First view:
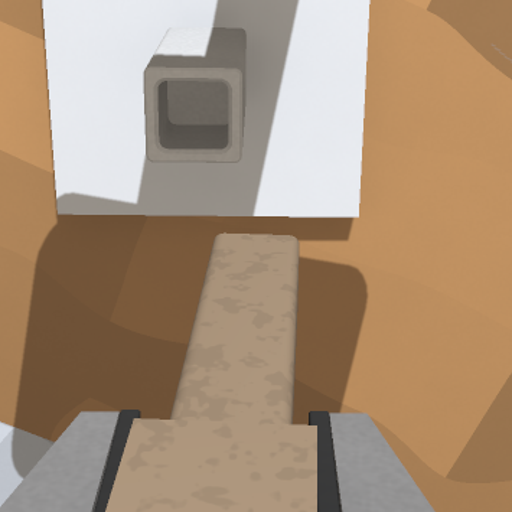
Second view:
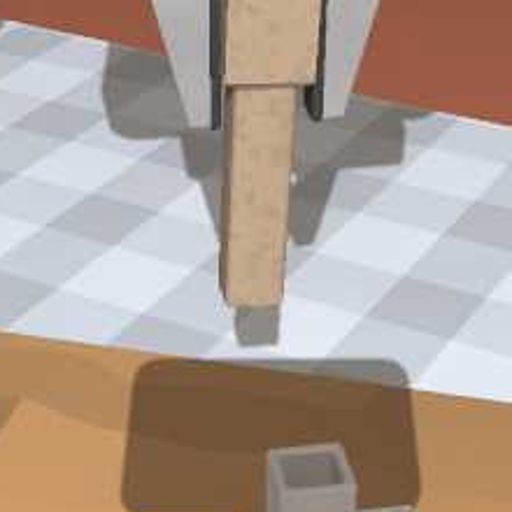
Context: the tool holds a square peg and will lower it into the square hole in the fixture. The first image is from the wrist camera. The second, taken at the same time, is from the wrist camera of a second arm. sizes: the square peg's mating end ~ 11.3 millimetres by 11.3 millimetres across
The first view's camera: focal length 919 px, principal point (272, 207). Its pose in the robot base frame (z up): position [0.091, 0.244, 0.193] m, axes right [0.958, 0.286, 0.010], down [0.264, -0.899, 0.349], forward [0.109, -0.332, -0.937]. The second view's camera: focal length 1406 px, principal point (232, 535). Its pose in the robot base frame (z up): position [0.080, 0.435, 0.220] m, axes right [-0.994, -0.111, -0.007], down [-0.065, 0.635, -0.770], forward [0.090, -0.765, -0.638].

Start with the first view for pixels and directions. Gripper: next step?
Tilt the square peg's rear end 2.8° right and 2.9° closer to the camera, pivoting on its tip. Move the square peg 12 mm left and 11 mm closer to the camera. Then push it straight in.
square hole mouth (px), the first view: (193, 116)
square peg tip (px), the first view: (256, 271)
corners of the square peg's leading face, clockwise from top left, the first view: (213, 232), (299, 234), (297, 310), (214, 307)
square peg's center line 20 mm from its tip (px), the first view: (245, 351)
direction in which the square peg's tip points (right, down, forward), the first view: [0.05, -0.39, 0.92]
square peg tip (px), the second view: (250, 293)
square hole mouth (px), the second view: (311, 467)
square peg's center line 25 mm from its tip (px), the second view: (256, 171)
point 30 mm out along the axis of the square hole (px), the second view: (315, 342)
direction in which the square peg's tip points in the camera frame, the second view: [-0.04, 0.80, 0.60]
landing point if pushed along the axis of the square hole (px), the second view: (250, 438)
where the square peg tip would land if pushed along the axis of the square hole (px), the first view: (257, 186)
